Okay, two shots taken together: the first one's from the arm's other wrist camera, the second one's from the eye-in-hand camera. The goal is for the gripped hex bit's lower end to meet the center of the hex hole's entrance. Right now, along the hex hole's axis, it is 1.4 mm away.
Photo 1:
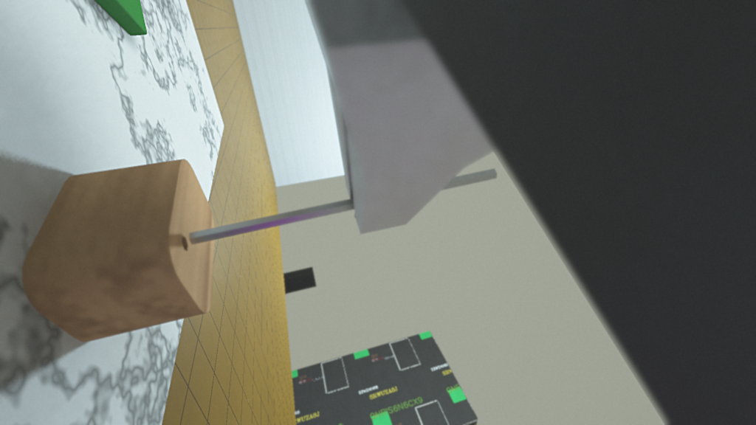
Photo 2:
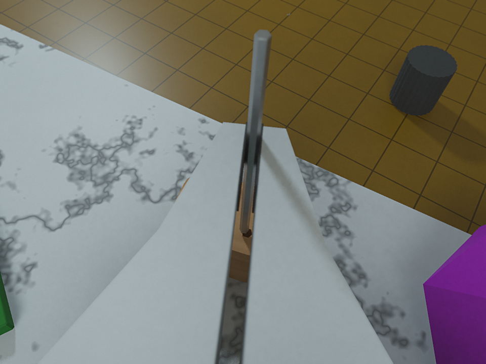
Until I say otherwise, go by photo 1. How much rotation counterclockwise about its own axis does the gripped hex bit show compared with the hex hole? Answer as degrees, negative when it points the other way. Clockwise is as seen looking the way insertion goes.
12
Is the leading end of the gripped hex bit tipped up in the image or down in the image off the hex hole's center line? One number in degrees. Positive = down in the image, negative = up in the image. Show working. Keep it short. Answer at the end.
Leading end at [191, 238]
50 mm back along its center line: [382, 197]
If it were straight, that would be at [382, 201]
The difference has a component of 3.4 px up in the image
At about 3.58 px/mm, that's 3.4 / 3.58 = 0.9 mm
Its tail end leans asin(0.9 / 50) = 1° that way, so its leading end points down in the image
Answer: 1
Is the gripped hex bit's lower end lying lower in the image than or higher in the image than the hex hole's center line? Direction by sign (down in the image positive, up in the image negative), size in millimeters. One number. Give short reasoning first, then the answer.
Leading end at [191, 238], hex hole at [184, 243]
Gap along the axis ≈ 1.4 mm
Pushed straight in, it lands at [185, 239]
Its miss has a component of 3.3 px up in the image
Scale that way ≈ 4.05 px/mm
Offset = 3.3 / 4.05 = 0.8 mm
Answer: -0.8
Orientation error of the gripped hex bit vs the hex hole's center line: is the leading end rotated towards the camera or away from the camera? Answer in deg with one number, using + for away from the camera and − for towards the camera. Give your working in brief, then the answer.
Leading end at [191, 238]
50 mm back along its center line: [382, 197]
If it were straight, that would be at [382, 201]
The difference has a component of 0.9 px towards the camera
At about 0.85 px/mm, that's 0.9 / 0.85 = 1.1 mm
Its tail end leans asin(1.1 / 50) = 1° that way, so its leading end points away from the camera
Answer: 1
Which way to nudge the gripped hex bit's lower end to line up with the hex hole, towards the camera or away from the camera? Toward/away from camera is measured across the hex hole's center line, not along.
Towards
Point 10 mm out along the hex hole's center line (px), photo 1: [227, 234]
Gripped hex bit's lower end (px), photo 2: [244, 229]
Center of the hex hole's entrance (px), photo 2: [247, 232]
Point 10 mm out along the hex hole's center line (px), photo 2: [248, 219]
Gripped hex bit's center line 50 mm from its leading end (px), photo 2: [252, 146]
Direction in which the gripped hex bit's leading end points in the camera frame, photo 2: [-0.04, 0.54, 0.84]
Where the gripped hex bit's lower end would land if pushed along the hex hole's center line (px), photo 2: [243, 231]
